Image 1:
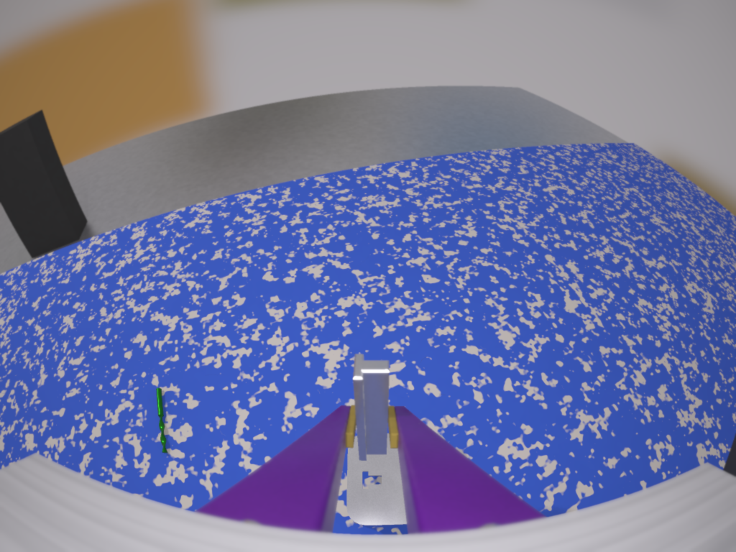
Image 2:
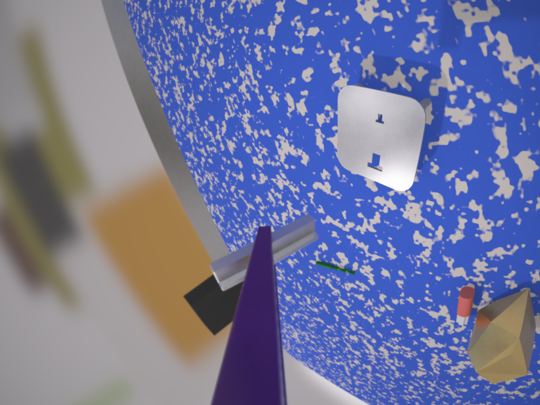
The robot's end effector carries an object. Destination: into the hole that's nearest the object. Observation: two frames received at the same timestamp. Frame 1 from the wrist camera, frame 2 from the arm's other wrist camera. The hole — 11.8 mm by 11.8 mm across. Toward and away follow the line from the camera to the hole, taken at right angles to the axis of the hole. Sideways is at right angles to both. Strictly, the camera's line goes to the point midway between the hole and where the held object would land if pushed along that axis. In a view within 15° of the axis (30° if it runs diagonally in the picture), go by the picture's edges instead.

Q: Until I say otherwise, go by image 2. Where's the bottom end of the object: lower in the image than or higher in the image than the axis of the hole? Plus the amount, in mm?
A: lower, 3.0 mm
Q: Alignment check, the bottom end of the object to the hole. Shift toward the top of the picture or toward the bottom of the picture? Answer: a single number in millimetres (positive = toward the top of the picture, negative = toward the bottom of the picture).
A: 3.0
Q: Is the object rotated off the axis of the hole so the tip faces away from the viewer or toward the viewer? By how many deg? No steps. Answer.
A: toward, 8°
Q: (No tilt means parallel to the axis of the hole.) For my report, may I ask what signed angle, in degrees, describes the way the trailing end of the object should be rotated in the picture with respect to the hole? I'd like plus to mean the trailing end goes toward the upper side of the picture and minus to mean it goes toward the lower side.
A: -11°
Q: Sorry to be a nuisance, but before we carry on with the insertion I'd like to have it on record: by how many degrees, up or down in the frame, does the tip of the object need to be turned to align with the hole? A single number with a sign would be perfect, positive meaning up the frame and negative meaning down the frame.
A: +11°
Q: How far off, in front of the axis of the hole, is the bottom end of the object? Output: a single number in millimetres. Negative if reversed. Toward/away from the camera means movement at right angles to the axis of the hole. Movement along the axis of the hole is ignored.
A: 2.0
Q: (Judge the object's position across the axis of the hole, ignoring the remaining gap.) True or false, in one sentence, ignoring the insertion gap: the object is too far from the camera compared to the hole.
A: False, it is not too far from the camera.
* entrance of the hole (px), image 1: (372,479)
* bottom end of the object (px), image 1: (373,450)
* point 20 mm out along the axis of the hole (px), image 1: (372,472)
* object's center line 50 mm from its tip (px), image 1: (371,370)
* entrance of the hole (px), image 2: (375,161)
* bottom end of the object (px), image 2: (312,224)
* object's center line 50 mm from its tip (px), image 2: (219,273)
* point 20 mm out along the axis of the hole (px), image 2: (361,173)
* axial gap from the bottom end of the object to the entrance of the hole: 75.5 mm
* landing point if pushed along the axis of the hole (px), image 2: (380,163)
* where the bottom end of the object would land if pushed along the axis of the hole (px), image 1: (372,485)
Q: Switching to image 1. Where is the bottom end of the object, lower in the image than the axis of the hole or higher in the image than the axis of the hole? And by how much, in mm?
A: lower, 3.6 mm
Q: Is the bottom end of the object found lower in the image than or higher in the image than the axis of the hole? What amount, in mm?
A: lower, 3.6 mm
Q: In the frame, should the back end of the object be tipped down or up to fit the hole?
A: down
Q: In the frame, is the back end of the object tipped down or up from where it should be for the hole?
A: up
